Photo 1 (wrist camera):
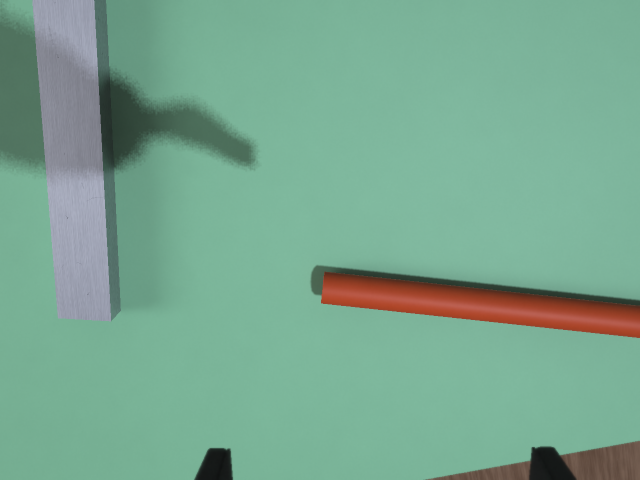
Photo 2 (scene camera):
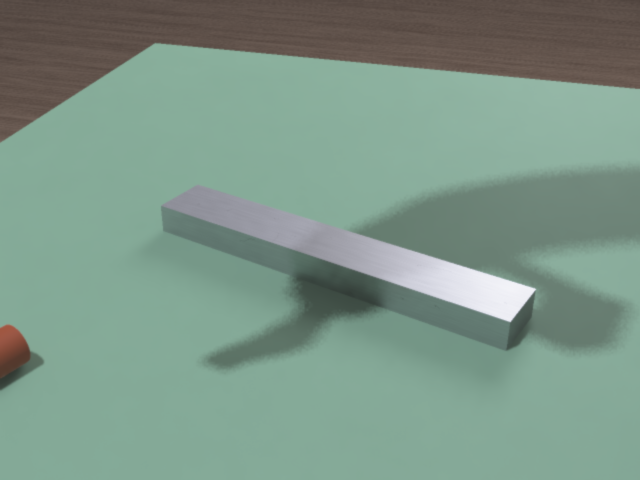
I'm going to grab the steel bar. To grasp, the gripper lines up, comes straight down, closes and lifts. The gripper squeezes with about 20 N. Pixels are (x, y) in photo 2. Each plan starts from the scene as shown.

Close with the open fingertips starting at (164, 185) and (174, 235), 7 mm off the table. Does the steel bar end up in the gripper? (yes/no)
no

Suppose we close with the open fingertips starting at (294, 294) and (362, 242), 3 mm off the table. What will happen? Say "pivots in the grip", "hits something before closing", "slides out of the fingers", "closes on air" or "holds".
holds

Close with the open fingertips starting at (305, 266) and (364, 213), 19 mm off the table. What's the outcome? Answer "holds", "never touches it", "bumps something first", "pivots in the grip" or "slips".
never touches it

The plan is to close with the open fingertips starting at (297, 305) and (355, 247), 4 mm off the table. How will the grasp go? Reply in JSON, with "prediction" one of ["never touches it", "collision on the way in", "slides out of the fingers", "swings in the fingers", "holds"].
{"prediction": "holds"}

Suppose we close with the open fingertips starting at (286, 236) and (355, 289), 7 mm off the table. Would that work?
No.

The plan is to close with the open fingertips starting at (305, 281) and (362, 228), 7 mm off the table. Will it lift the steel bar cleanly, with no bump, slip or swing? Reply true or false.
true
